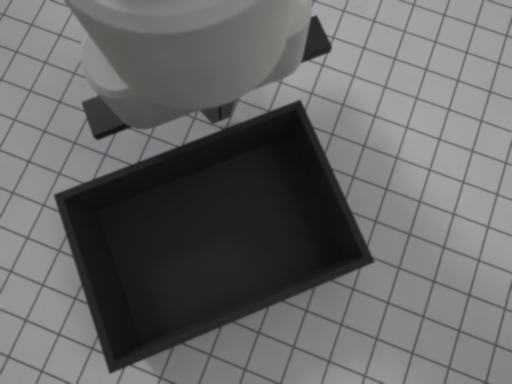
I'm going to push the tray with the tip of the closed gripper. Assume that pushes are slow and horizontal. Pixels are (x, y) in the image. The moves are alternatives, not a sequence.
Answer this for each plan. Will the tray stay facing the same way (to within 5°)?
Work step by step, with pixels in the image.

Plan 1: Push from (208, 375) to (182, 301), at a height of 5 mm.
Center of mass: (217, 233)
Looking along the push, its line passes 34 mm left of the center of mass.
Pushing on the left turns it clockwise.
Answer: No.

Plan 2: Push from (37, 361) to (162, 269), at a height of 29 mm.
Center of mass: (217, 233)
The line of the push goes through the center of mass.
That leaves almost no lever to turn it.
Answer: Yes.

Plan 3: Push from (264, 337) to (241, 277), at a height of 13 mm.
Center of mass: (217, 233)
Looking along the push, its line passes 3 mm right of the center of mass.
That leaves almost no lever to turn it.
Answer: Yes.
